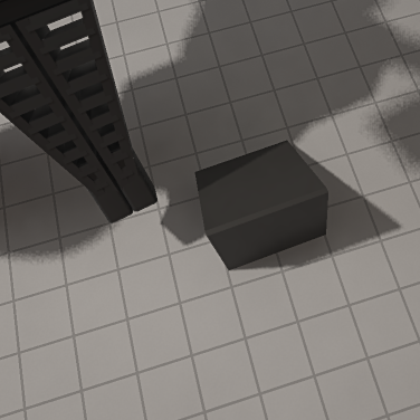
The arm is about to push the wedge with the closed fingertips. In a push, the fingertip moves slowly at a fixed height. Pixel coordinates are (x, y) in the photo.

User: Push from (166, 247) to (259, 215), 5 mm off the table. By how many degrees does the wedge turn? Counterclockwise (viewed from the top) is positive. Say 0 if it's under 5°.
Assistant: 0
